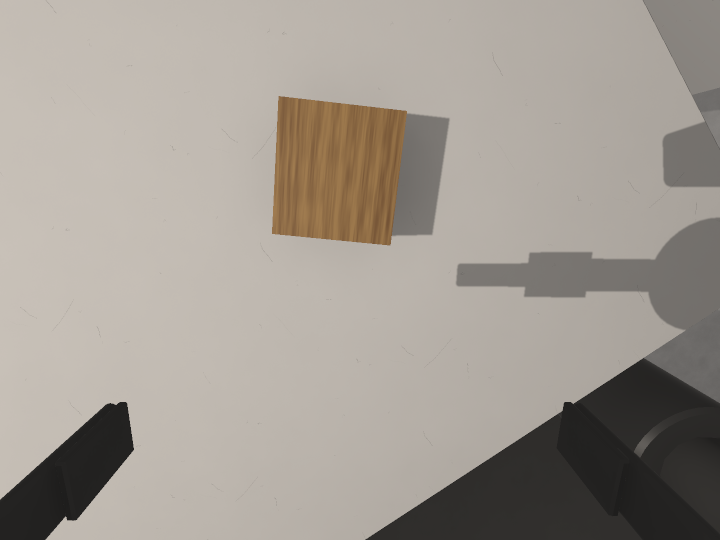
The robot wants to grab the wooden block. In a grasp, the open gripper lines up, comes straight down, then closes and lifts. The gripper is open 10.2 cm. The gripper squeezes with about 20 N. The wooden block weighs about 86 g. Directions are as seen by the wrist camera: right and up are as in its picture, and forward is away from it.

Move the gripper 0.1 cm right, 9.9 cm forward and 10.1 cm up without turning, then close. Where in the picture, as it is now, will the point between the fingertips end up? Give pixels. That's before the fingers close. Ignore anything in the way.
(357, 146)

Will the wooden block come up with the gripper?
Yes
